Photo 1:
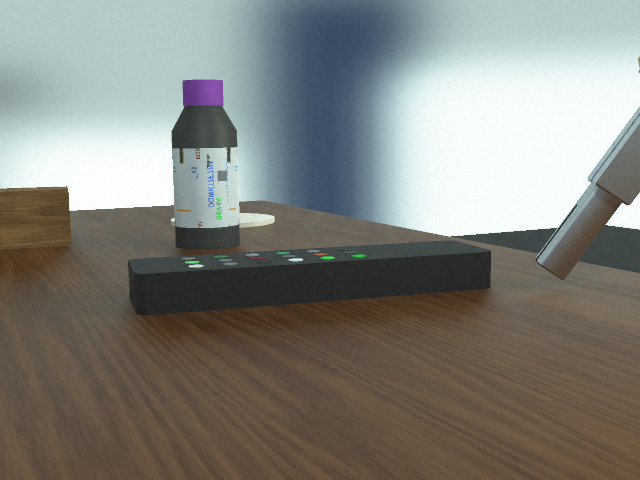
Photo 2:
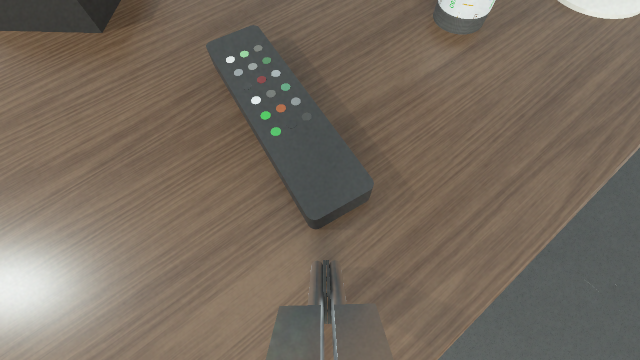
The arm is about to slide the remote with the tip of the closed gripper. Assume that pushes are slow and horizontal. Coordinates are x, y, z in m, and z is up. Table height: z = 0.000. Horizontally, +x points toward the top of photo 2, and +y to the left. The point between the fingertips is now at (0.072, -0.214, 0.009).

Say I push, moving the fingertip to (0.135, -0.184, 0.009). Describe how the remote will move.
It slides along with almost no turn.

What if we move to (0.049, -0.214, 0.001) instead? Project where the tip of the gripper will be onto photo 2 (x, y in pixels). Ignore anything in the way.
(326, 317)

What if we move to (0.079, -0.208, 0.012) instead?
(314, 260)

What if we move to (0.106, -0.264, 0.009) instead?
(405, 216)
